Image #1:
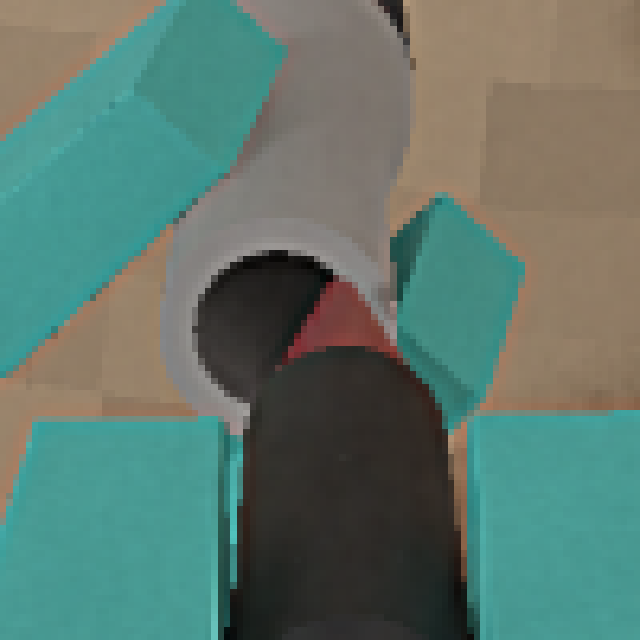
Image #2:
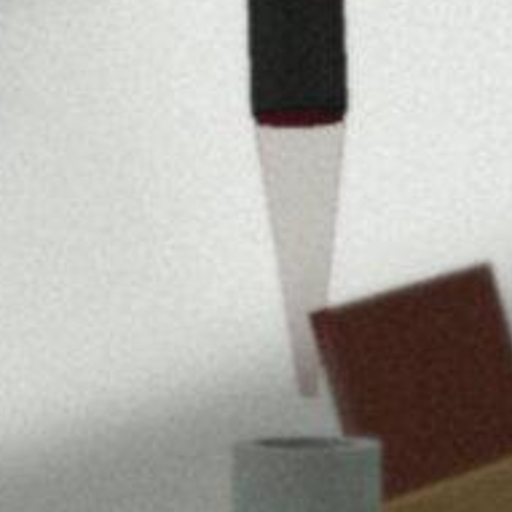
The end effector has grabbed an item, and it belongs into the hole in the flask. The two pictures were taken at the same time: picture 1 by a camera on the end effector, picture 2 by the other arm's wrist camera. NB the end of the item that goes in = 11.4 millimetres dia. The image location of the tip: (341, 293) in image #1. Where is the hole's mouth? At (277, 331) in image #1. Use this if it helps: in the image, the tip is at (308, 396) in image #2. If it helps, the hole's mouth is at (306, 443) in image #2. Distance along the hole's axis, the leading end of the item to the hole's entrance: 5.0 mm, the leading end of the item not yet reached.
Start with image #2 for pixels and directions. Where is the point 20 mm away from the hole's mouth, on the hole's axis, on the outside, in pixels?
(306, 270)
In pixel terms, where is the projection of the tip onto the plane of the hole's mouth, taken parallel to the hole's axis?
(308, 437)
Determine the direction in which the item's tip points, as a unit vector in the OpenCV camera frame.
[0.03, 1.00, 0.06]
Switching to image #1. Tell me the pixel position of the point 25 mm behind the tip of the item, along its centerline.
(344, 396)
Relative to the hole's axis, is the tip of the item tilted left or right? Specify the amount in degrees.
0 degrees
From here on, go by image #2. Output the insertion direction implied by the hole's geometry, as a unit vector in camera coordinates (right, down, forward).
[0.00, 1.00, 0.09]
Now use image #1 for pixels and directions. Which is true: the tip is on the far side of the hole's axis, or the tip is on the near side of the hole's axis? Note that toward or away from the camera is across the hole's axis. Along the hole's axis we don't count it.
near side
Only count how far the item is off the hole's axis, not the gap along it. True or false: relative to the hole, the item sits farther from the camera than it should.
False
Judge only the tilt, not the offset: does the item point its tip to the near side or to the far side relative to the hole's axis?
far side
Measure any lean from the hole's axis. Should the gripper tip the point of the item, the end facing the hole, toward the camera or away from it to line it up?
Toward the camera
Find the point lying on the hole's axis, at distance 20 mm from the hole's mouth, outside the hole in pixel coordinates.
(274, 425)
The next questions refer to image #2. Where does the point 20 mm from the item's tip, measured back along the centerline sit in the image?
(303, 231)
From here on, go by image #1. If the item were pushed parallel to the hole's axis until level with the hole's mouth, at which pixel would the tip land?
(341, 272)
